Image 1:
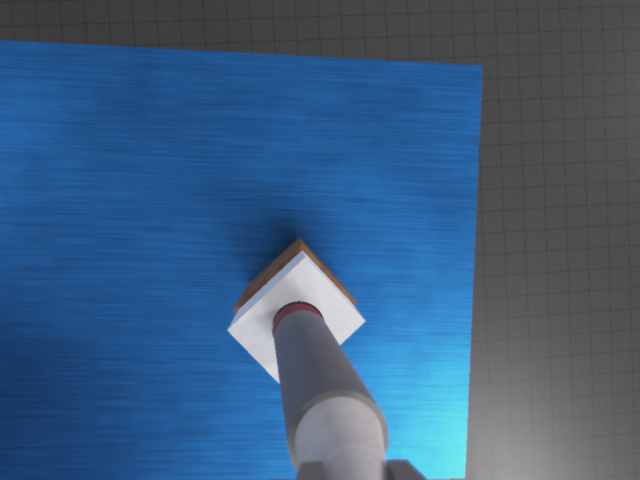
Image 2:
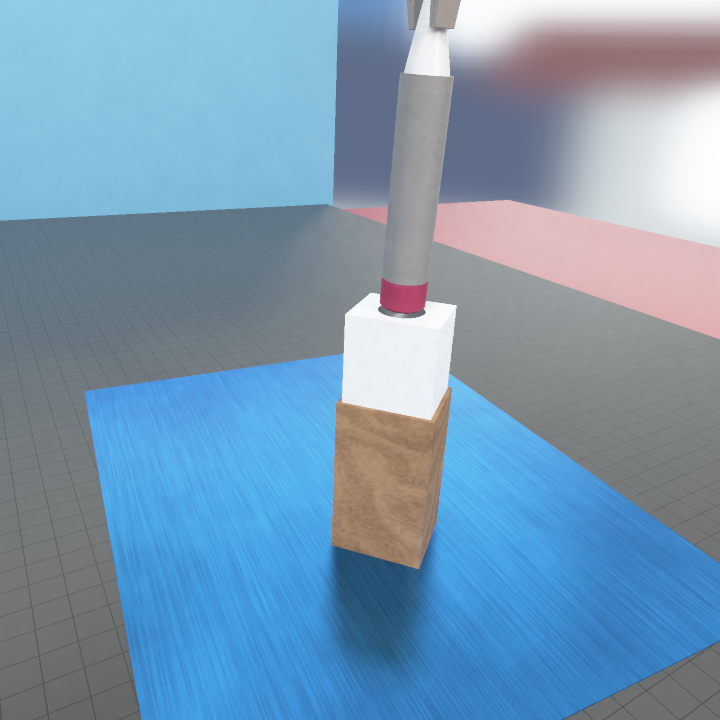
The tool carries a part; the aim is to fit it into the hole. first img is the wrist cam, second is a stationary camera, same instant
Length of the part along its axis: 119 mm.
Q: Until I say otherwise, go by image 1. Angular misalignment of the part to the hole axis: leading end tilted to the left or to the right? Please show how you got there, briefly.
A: Leading end at (298, 329)
50 mm back along its center line: (316, 376)
If it were straight, that would be at (303, 376)
The difference has a component of 12.8 px to the right
At about 4.06 px/mm, that's 12.8 / 4.06 = 3.2 mm
Its rear end leans asin(3.2 / 50) = 4° that way, so its leading end points to the left
Answer: left
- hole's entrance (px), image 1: (298, 327)
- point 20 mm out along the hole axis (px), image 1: (300, 342)
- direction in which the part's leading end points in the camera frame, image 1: [-0.13, -0.05, 0.99]
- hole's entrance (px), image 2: (401, 310)
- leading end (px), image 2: (402, 305)
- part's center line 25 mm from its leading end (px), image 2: (408, 244)
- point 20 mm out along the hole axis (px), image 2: (405, 261)
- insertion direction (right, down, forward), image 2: [-0.05, 0.92, 0.39]
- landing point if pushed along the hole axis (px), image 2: (401, 310)
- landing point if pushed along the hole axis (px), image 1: (298, 327)
